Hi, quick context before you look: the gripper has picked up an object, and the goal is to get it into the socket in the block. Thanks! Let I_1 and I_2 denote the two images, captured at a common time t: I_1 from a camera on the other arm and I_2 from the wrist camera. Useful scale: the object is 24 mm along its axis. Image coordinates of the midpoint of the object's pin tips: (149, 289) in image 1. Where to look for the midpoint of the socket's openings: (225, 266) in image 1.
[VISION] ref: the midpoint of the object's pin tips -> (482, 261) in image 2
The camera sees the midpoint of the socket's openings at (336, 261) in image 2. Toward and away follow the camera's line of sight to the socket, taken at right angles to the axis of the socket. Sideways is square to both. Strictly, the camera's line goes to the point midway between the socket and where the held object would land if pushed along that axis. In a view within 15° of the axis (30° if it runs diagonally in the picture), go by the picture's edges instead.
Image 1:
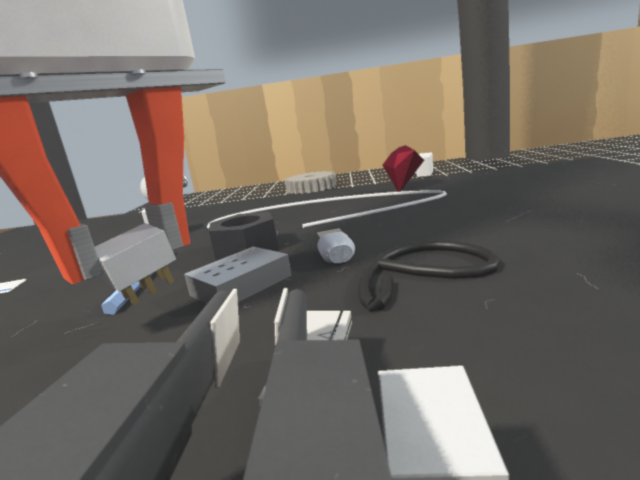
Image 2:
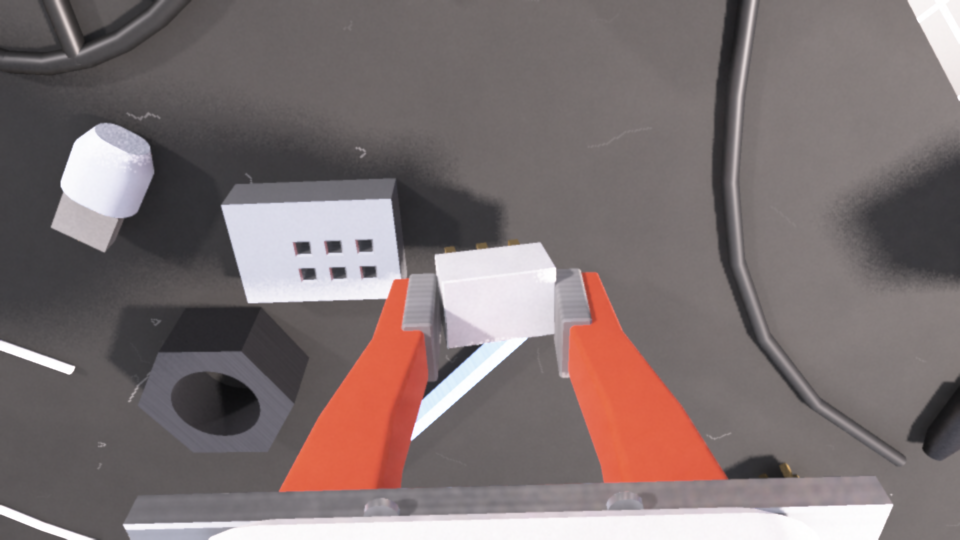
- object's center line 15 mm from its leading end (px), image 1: (135, 259)
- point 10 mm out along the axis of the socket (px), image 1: (221, 247)
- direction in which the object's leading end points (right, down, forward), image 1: [0.18, 0.86, 0.47]
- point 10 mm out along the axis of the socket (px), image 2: (329, 282)
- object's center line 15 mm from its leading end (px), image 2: (493, 289)
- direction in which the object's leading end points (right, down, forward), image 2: [-0.17, -0.44, 0.88]
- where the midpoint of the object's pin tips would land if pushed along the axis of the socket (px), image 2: (482, 253)
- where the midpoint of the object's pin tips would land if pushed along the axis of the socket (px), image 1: (151, 297)
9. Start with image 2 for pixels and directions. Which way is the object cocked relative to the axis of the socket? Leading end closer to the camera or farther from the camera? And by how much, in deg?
7.9 degrees farther
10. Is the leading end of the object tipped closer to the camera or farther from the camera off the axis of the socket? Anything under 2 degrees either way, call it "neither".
farther
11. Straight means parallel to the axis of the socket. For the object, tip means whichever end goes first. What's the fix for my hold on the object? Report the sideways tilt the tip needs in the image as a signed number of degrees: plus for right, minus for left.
8.2°
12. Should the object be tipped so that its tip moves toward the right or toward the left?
Its tip should move toward the right.
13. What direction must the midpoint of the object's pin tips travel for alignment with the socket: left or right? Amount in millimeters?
36.6 mm left
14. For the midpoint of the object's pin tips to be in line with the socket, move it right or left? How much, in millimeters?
36.6 mm left
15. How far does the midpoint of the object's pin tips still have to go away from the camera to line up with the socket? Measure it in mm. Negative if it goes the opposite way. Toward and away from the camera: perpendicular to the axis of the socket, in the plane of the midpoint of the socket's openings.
9.6
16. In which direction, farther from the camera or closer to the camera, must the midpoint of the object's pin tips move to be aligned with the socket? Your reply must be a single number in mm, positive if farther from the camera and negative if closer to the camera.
9.6
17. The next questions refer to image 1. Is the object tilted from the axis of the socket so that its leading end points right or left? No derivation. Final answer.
right
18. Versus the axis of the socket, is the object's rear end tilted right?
no
